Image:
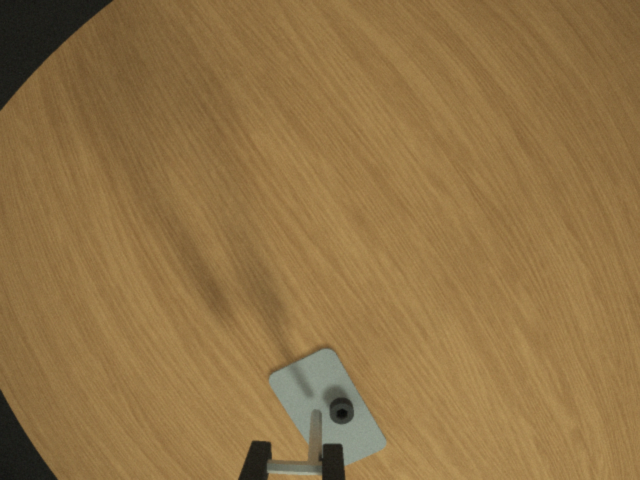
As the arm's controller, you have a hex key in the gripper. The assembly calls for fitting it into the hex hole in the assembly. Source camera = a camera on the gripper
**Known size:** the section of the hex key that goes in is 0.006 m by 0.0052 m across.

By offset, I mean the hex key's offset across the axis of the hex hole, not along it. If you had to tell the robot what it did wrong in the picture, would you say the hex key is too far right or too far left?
I'd say it's too far left.
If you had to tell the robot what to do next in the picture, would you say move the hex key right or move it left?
I'd say move it right.
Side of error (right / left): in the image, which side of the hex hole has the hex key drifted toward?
Left
